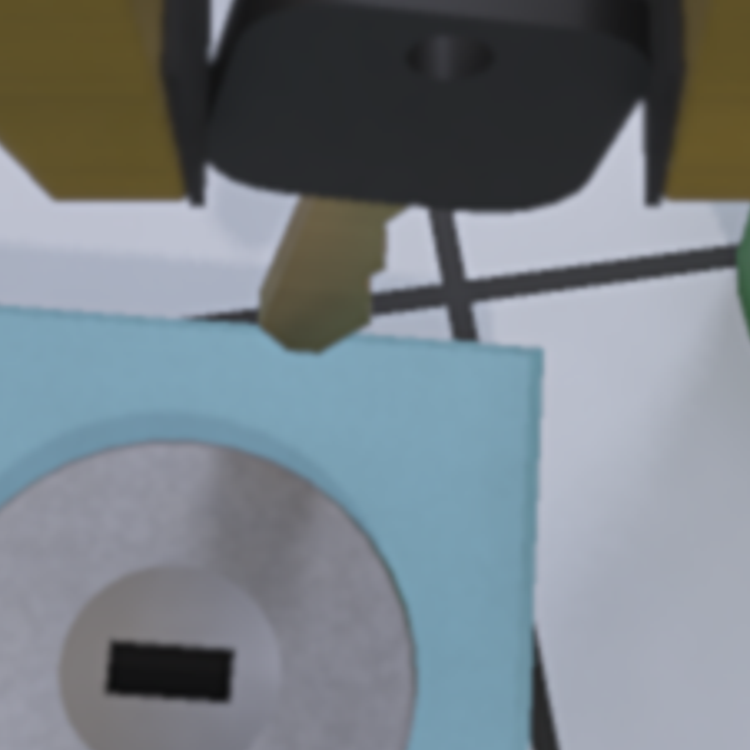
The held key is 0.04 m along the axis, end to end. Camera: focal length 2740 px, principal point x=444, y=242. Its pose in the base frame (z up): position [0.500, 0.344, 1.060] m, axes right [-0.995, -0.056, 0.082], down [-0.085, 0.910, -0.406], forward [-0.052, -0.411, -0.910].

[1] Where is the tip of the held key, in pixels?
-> x=303, y=334
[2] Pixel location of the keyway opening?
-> x=170, y=671
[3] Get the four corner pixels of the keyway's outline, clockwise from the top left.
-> x=109, y=639, x=235, y=648, x=230, y=704, x=103, y=695
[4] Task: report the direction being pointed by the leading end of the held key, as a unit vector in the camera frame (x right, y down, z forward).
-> [-0.23, 0.42, 0.88]
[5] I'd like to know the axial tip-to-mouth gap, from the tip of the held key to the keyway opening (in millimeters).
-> 3.6 mm
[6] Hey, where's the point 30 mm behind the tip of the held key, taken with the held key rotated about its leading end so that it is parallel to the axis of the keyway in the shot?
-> x=326, y=91
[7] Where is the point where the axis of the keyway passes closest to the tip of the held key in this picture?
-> x=169, y=654
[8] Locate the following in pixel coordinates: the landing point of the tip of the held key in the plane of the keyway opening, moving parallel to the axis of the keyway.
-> x=301, y=357
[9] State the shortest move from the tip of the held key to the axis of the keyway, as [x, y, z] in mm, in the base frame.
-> [5.7, 19.0, 0.0]
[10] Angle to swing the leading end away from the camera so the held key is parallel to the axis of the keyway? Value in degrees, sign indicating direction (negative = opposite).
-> 1.4
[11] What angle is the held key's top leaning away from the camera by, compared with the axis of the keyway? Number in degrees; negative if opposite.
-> 1.4
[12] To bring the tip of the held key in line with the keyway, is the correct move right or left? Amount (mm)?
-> Left, 6.6 mm
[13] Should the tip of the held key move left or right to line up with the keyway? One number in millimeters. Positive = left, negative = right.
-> 6.6
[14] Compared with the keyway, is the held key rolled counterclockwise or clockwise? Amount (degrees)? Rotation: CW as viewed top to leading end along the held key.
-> Counterclockwise, 3.1 deg
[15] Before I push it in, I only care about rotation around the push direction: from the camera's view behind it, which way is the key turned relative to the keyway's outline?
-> Counterclockwise
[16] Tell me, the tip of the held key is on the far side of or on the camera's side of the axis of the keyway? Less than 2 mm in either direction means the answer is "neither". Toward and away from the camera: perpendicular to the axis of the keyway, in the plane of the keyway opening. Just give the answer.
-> Far side
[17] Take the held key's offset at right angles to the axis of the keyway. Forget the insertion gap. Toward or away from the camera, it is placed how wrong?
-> Too far away from the camera
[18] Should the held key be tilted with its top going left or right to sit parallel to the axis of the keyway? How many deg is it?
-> Left, 8.5 deg
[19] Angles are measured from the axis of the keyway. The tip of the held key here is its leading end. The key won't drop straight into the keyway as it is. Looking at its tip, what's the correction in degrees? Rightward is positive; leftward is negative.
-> +8.5°
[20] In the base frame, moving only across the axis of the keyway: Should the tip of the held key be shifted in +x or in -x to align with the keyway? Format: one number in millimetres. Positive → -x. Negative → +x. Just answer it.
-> -5.7
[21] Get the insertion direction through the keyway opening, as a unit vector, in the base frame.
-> [0.00, 0.00, -1.00]
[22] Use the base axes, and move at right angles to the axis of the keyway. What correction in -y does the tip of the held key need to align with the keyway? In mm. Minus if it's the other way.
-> -19.0
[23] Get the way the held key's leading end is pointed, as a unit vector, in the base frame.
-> [0.15, 0.03, -0.99]
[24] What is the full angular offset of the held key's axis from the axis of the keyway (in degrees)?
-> 8.6 deg
